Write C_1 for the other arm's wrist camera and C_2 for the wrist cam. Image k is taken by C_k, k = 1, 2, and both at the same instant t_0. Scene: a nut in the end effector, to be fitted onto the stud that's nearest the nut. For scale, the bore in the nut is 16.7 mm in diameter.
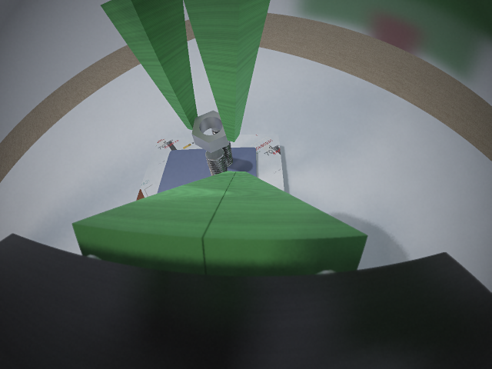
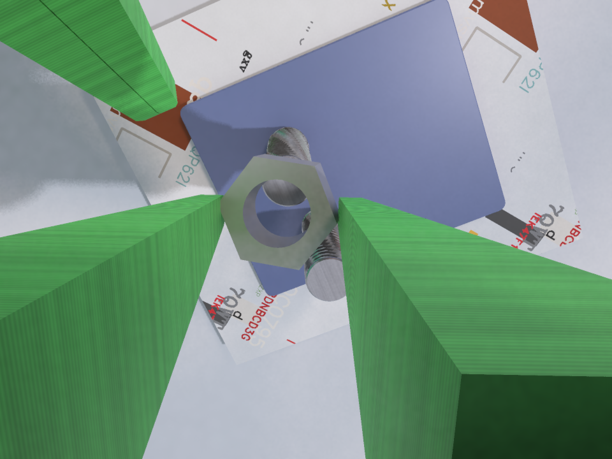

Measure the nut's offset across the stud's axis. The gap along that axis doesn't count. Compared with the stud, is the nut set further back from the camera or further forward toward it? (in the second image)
Further back

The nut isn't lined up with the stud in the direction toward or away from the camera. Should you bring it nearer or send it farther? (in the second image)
Nearer

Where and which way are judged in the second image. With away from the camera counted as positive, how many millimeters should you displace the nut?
-2 mm

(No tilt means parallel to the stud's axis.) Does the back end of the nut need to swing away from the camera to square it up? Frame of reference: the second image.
Yes

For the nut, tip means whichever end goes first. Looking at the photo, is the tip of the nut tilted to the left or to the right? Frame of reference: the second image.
To the right.

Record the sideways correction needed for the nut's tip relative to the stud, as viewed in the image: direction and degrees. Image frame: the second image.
Left, 9°

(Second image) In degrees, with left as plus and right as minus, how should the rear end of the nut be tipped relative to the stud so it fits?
-9°
